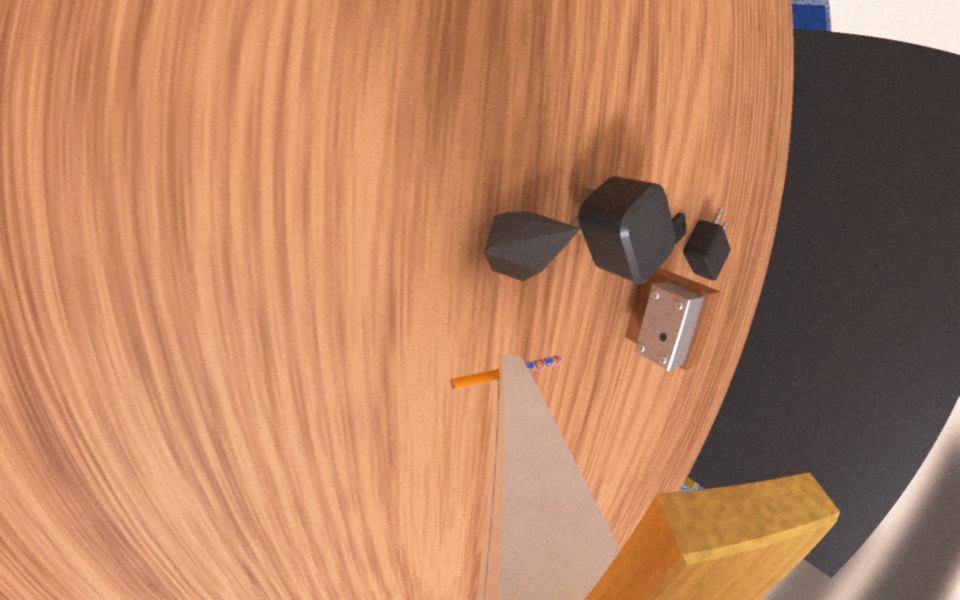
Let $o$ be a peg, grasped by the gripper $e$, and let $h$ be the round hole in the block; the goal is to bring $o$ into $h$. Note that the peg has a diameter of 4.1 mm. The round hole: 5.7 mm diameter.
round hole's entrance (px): (662, 337)
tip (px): (560, 359)
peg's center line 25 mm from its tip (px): (515, 369)
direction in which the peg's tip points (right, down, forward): [0.85, -0.09, 0.52]
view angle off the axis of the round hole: 33°
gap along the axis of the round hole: 88.8 mm
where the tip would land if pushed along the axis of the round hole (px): (664, 330)

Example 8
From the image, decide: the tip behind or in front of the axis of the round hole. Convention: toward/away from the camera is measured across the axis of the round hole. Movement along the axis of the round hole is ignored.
in front
